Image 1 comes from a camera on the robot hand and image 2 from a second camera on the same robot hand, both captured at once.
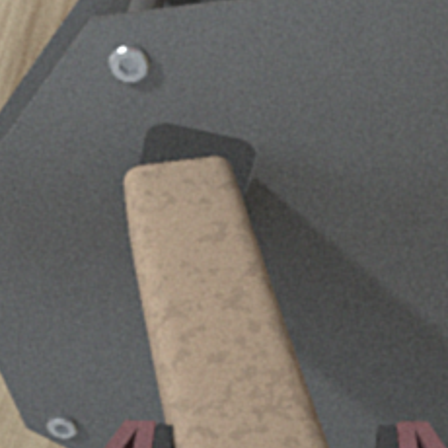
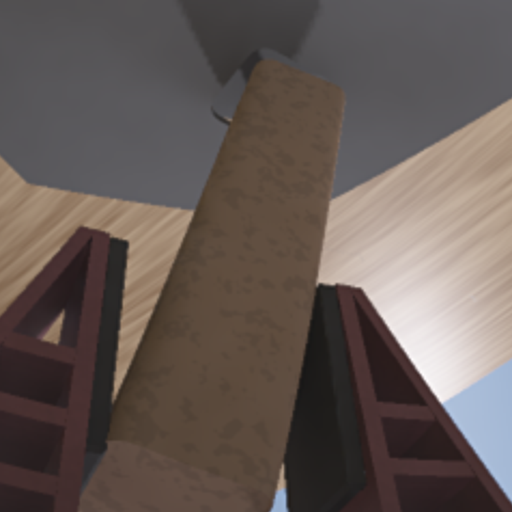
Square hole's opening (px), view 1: [193, 175]
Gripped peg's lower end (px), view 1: [180, 204]
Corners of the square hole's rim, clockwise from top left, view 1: [148, 118], [261, 142], [236, 228], [130, 205]
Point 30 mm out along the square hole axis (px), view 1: [174, 315]
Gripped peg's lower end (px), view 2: [287, 111]
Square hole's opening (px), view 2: [272, 100]
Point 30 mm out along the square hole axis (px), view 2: [286, 224]
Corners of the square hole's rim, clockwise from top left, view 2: [259, 42], [340, 86], [283, 152], [203, 112]
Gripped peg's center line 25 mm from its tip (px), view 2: [262, 200]
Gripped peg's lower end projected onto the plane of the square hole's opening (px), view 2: [284, 94]
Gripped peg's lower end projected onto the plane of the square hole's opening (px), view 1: [183, 184]
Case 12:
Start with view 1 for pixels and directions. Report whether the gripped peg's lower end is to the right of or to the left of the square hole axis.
Left
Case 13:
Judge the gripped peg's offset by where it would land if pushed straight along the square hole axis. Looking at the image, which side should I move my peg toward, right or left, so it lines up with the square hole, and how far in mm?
Right, 1.3 mm
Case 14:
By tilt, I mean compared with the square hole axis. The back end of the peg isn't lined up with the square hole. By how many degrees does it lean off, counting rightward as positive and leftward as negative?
+14°
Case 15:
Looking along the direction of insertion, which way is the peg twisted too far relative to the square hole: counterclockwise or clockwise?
counterclockwise
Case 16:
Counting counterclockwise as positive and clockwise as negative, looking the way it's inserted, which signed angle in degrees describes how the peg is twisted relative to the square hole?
14°
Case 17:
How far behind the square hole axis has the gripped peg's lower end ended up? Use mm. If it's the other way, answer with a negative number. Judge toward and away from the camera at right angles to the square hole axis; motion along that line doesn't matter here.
2.0
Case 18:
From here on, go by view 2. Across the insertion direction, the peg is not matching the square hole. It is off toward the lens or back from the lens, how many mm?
Toward the lens, 0.8 mm.
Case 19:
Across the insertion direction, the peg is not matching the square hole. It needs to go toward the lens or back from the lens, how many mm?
Back from the lens, 0.8 mm.
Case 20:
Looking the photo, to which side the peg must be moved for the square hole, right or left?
Left
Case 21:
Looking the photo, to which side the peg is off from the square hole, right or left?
Right
